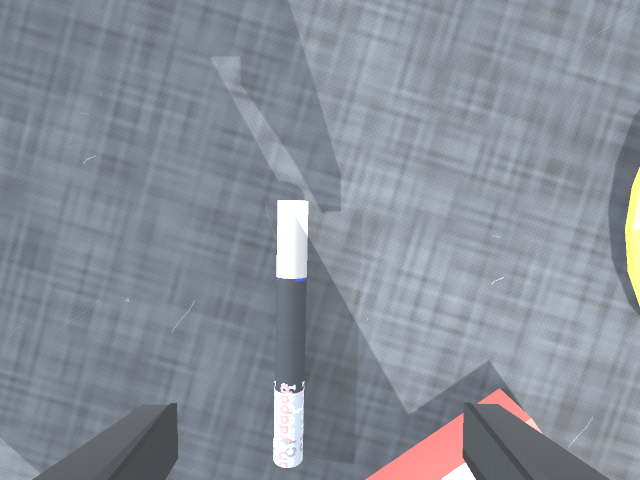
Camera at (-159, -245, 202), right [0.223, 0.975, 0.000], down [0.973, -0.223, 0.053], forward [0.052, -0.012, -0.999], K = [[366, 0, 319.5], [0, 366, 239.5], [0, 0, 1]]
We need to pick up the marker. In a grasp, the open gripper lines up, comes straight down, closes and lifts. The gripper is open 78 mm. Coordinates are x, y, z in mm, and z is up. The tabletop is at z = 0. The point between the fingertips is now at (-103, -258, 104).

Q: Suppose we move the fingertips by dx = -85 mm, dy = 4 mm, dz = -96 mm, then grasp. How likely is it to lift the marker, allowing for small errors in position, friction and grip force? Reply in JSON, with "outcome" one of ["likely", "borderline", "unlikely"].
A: {"outcome": "unlikely"}
